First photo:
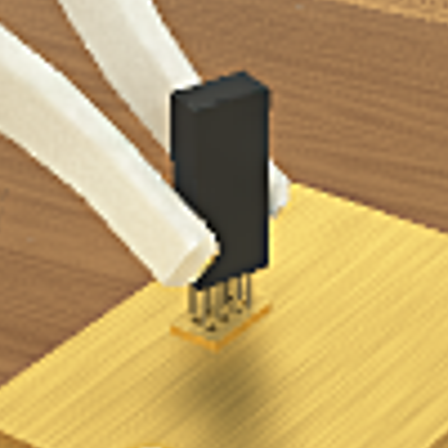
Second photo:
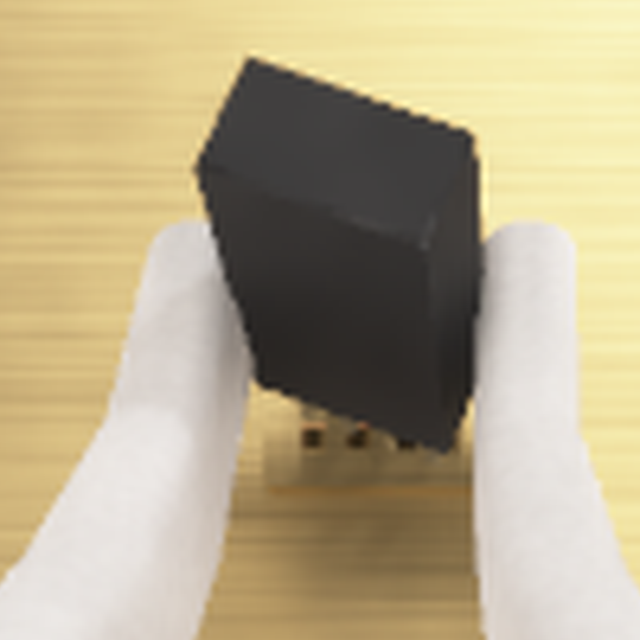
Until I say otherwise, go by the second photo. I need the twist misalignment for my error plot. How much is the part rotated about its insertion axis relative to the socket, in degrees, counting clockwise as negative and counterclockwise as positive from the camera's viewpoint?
-21°

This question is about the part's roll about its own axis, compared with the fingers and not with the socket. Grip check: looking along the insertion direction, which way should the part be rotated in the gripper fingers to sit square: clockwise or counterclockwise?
Counterclockwise

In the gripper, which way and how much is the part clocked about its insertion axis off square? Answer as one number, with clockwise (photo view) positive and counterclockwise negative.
21°
